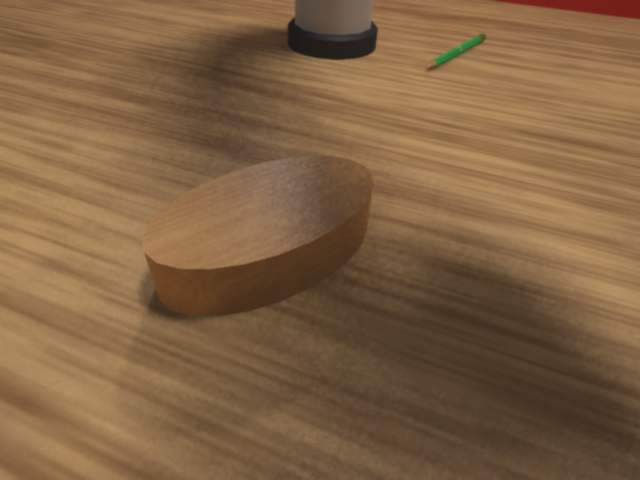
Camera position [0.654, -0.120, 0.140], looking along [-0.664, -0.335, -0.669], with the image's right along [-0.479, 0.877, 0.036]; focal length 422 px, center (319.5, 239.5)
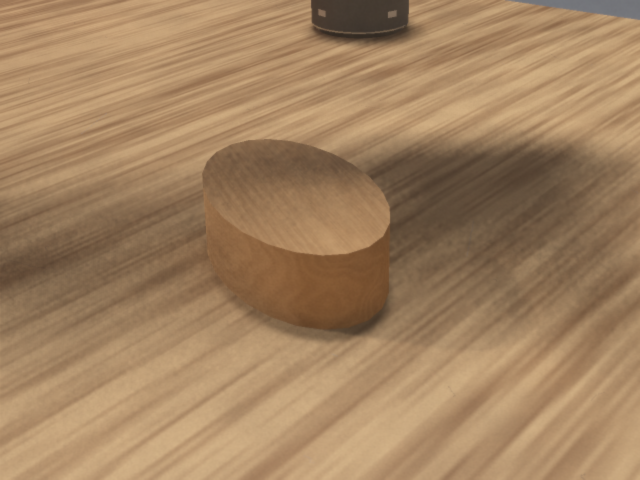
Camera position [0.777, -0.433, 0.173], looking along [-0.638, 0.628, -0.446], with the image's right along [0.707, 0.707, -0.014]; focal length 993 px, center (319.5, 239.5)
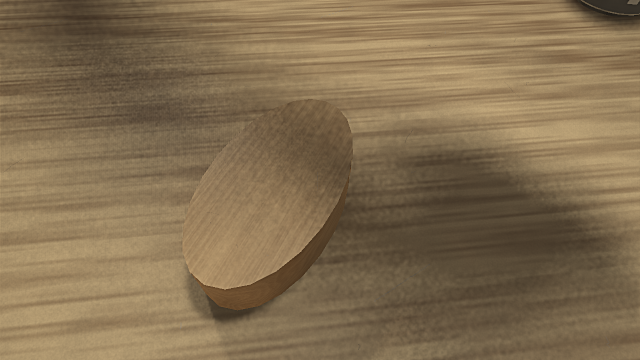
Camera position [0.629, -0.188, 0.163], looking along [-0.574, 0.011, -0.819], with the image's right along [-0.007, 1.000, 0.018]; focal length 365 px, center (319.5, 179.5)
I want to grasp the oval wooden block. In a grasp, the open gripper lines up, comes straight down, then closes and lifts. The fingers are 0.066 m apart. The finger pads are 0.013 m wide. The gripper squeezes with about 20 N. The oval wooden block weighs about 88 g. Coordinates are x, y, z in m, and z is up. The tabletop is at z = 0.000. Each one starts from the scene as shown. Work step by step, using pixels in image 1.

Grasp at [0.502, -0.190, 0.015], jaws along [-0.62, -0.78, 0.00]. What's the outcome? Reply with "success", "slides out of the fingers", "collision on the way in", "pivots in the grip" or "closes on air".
Open fingertips: [307, 168] and [362, 245]
Their height above the table: 0.015 m
Way in: clear.
The fingers overlap it by 0.013 m from their tips.
Width at the pads: 0.052 m
Once gripped, the pads press on it about 20° from head-on.
Weight: about 88 g
Center of mass: [270, 227], 0.034 m horizontally from the middle of where it's gripped
The pads can hold that.
Answer: success

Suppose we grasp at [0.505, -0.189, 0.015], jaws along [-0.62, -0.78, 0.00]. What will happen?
Open fingertips: [307, 171] and [362, 249]
Their height above the table: 0.015 m
Way in: clear.
The fingers overlap it by 0.013 m from their tips.
Width at the pads: 0.052 m
Once gripped, the pads press on it about 20° from head-on.
Weight: about 88 g
Center of mass: [270, 227], 0.033 m horizontally from the middle of where it's gripped
The pads can hold that.
Answer: It's held firmly, and lifts cleanly.

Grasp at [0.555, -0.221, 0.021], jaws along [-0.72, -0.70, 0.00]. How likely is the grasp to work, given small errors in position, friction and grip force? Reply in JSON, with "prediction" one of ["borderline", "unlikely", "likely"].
Open fingertips: [205, 189] and [219, 290]
Their height above the table: 0.021 m
Way in: clear.
The fingers overlap it by 0.007 m from their tips.
Width at the pads: 0.058 m
Once gripped, the pads press on it about 15° from head-on.
Weight: about 88 g
Center of mass: [270, 227], 0.027 m horizontally from the middle of where it's gripped
The pads can hold that.
Answer: {"prediction": "likely"}

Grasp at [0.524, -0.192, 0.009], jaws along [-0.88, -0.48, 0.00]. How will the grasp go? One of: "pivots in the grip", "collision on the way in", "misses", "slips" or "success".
Open fingertips: [307, 194] and [305, 288]
Their height above the table: 0.009 m
Way in: a finger hits the oval wooden block at [319, 164].
Answer: collision on the way in

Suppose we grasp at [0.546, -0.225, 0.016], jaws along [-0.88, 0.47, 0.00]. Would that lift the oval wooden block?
Open fingertips: [144, 253] and [283, 204]
Their height above the table: 0.016 m
Way in: a finger hits the oval wooden block at [277, 176].
Answer: No
